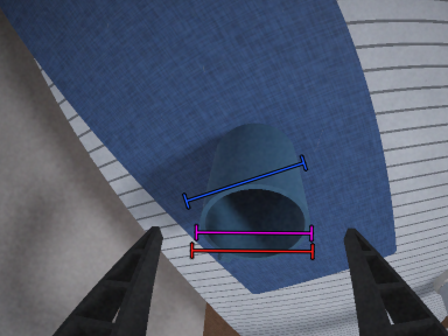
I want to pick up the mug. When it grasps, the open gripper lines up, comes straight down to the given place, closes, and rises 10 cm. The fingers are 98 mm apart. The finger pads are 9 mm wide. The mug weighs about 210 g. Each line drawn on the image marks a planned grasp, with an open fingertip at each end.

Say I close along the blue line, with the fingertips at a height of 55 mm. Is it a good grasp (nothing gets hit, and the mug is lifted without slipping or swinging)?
Yes
